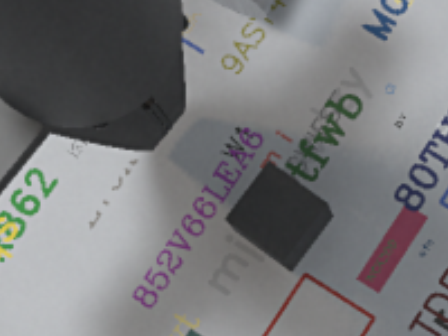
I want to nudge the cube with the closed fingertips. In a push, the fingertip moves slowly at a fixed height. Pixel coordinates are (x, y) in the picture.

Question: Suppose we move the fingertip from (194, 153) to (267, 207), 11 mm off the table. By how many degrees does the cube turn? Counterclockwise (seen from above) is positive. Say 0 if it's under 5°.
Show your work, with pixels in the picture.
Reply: In the picture, it goes mostly right.
The center of mass is at (280, 217).
The push's line passes through the center of mass.
Pushing right, through the center of mass, slides it with almost no turn.
Answer: 0
